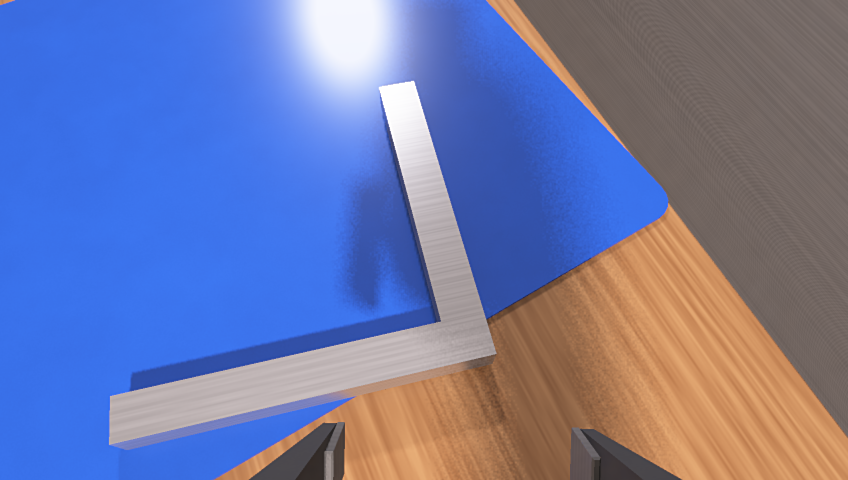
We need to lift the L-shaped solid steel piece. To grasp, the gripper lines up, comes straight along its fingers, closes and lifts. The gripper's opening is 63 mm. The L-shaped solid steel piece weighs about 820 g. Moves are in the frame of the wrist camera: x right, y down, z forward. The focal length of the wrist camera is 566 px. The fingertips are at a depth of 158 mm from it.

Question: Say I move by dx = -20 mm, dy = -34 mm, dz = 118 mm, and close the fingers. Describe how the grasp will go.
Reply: A finger hits the L-shaped solid steel piece on the way in.

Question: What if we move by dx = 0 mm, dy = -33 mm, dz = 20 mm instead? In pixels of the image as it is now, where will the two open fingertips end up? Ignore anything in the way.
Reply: (353, 319) and (553, 323)

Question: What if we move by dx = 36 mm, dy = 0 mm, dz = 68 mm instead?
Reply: (458, 385) and (616, 389)

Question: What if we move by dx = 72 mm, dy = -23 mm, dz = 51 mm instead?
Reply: (559, 335) and (729, 339)

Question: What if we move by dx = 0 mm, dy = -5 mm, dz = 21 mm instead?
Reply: (354, 408) and (553, 412)

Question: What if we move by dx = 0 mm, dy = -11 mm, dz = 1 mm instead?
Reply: (345, 406) and (569, 411)

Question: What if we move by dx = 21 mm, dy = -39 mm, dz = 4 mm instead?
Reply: (421, 306) and (641, 311)
